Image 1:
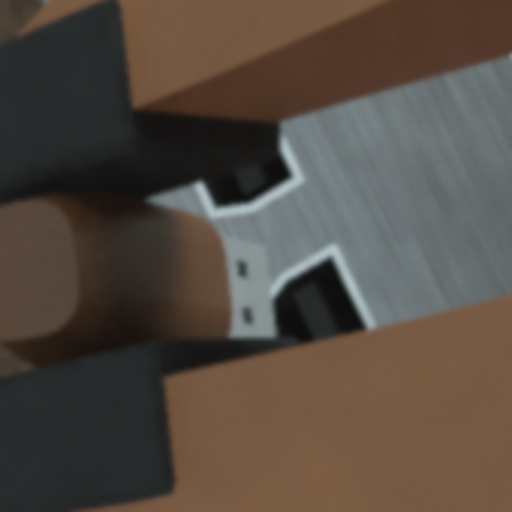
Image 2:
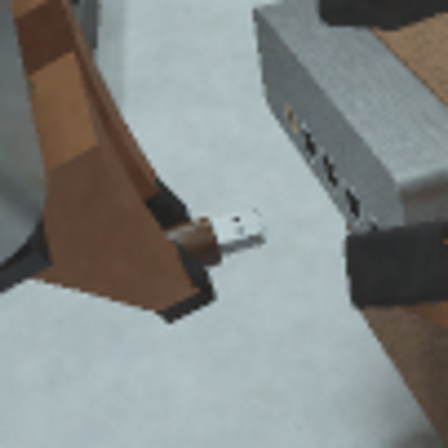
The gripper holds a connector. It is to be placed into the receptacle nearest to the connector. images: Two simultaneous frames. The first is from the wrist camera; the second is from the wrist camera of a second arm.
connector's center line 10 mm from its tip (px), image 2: [222, 238]
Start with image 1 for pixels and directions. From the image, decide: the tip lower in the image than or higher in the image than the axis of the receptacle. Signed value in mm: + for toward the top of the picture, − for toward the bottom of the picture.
1
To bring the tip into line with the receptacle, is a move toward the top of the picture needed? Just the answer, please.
no
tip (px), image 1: [229, 305]
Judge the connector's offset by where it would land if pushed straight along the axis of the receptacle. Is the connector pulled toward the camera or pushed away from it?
pulled
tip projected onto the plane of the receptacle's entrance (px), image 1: [334, 312]
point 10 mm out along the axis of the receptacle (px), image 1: [276, 316]
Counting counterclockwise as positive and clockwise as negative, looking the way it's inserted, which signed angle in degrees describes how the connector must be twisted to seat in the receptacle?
19°
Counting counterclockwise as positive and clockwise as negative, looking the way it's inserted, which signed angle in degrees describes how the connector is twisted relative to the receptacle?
-19°
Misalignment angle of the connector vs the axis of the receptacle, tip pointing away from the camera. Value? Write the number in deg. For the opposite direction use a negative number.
-1
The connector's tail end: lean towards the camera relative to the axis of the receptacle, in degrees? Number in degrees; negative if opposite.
-1
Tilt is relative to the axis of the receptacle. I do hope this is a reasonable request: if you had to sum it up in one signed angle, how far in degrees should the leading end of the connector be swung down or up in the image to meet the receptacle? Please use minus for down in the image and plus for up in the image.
+2°
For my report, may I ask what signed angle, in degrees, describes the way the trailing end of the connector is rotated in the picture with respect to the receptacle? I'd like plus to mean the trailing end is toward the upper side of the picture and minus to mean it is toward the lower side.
+2°
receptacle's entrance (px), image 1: [314, 318]
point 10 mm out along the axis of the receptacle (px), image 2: [317, 215]
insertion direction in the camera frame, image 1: [0.44, -0.10, 0.90]
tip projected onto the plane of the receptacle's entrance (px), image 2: [353, 199]
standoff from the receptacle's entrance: 25 mm
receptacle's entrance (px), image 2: [353, 204]
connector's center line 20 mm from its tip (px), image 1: [118, 286]
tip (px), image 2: [260, 227]
